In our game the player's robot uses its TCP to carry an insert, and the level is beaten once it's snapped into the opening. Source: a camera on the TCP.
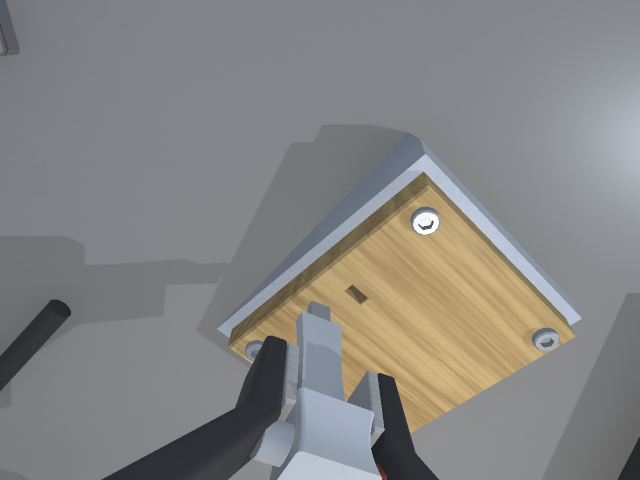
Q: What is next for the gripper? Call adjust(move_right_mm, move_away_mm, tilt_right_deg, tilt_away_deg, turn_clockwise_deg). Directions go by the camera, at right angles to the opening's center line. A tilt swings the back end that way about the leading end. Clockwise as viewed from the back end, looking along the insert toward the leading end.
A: adjust(8.6, -1.3, -2, 1, 18)
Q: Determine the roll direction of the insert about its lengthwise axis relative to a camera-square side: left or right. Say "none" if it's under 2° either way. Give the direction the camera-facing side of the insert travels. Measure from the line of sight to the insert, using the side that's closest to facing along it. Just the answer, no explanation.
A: Right
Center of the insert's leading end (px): x=318, y=306
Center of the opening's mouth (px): x=356, y=295
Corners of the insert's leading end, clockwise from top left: x=311, y=299, x=330, y=307, x=326, y=313, x=307, y=306
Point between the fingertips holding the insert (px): x=320, y=379
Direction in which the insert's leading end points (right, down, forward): [-0.01, -0.50, 0.86]
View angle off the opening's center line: 37°
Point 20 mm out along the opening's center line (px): x=359, y=355
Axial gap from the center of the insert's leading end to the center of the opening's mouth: 3 mm
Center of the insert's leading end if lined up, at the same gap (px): x=356, y=302
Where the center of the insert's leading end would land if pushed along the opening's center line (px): x=319, y=299
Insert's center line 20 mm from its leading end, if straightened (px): x=316, y=370
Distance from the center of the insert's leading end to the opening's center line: 9 mm
